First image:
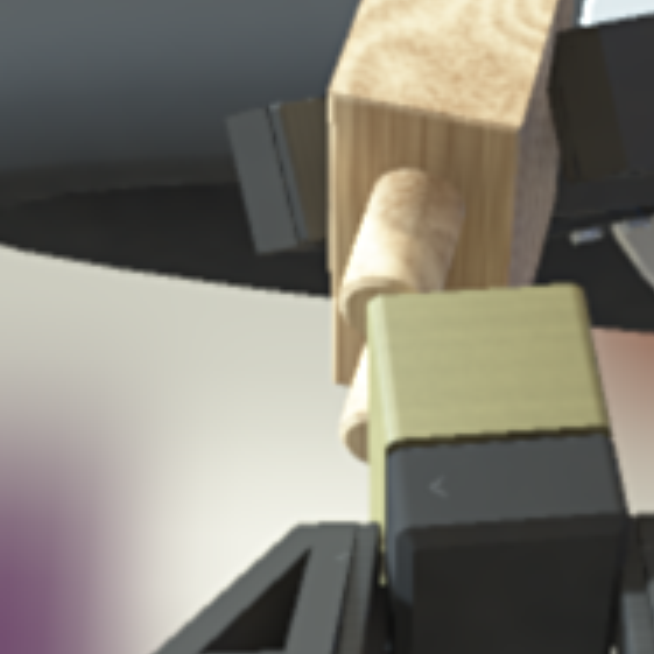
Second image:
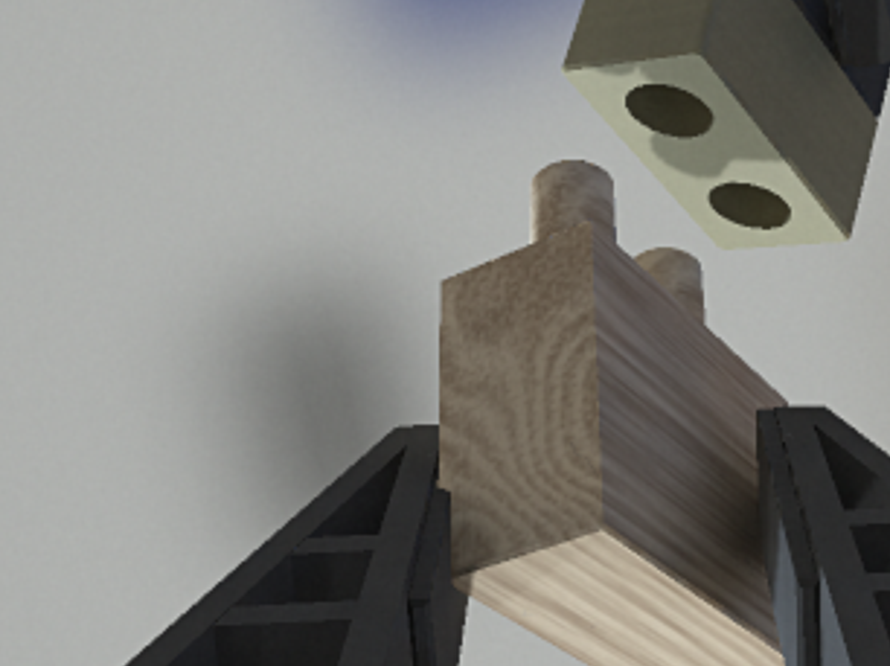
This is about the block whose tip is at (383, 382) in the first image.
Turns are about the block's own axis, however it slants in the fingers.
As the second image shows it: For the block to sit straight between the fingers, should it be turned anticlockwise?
no
